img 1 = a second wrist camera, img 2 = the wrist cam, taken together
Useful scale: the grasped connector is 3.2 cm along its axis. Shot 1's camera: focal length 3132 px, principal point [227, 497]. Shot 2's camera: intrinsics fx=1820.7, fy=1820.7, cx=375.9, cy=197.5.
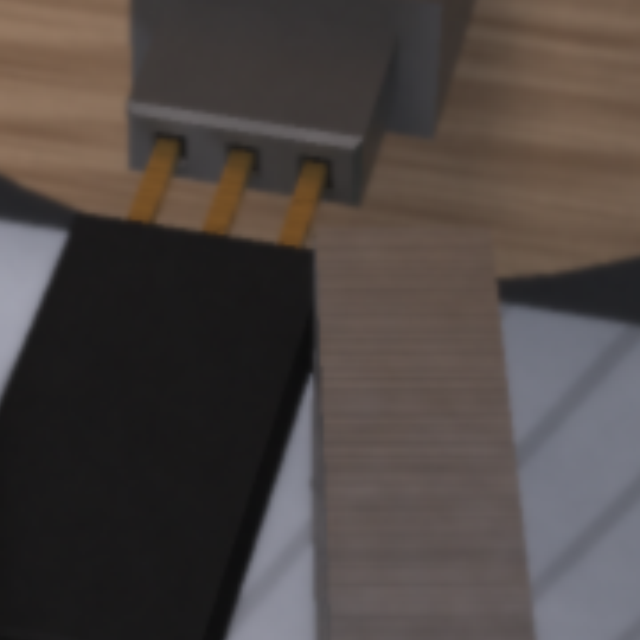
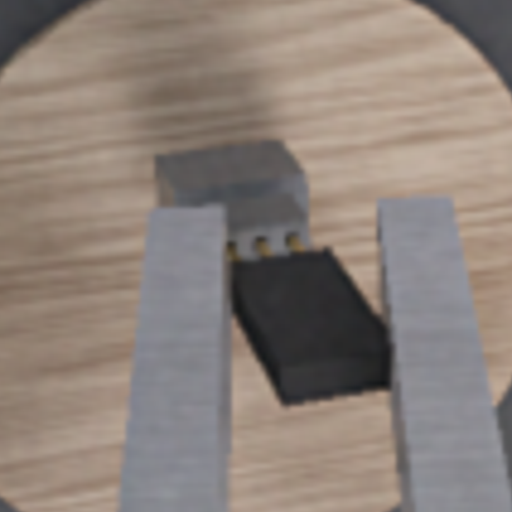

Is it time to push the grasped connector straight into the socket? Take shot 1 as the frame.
Yes. It's lined up and straight, so push it straight in.
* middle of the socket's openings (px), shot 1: [242, 159]
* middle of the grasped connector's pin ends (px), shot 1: [242, 160]
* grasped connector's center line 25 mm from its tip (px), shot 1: [101, 545]
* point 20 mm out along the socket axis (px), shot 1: [131, 460]
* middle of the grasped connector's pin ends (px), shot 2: [260, 246]
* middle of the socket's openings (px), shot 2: [260, 244]
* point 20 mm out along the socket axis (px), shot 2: [308, 320]
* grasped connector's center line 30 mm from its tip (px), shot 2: [335, 367]
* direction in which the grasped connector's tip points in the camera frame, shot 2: [-0.29, -0.35, 0.89]
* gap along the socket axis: 0.2 mm
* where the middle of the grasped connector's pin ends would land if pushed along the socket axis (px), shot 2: [260, 245]
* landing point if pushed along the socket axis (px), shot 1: [243, 158]
